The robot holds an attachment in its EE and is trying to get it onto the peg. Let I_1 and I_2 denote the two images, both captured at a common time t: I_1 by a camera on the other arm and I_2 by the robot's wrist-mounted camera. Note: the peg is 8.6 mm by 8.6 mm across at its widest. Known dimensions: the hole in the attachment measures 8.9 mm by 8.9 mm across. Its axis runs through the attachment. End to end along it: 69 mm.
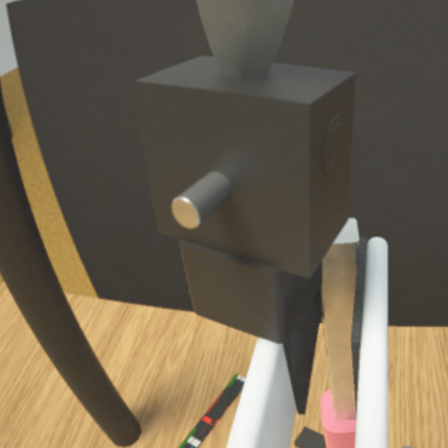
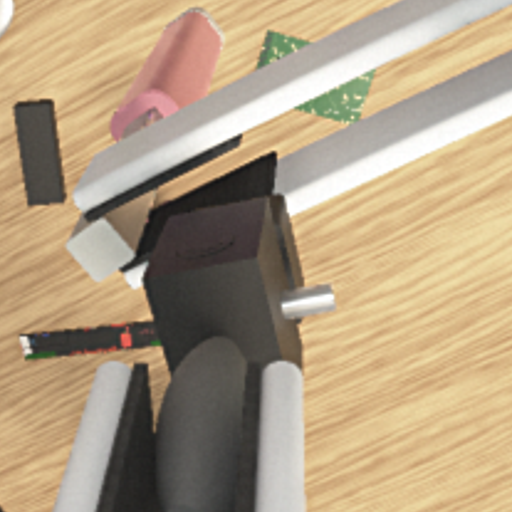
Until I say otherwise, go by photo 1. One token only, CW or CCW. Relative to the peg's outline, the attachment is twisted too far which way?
CW

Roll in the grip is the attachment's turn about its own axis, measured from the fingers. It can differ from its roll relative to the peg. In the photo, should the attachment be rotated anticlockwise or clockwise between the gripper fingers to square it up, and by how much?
It should be rotated 12° clockwise between the fingers.

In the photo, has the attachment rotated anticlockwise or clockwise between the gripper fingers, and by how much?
It has rotated 12° anticlockwise between the fingers.

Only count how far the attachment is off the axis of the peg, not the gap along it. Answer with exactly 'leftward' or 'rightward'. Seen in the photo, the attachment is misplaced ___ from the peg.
leftward

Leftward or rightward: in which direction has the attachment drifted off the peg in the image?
Leftward

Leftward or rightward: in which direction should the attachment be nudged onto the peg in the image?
Rightward

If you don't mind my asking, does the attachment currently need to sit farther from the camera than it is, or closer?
farther

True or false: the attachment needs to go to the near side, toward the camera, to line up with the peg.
False

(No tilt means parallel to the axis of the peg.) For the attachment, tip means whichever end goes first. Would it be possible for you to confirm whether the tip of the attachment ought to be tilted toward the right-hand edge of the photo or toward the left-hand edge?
It ought to be tilted toward the right-hand edge.

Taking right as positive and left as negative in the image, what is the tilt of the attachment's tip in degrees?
-4°

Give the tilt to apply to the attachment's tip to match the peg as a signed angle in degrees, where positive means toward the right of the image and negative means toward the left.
+4°
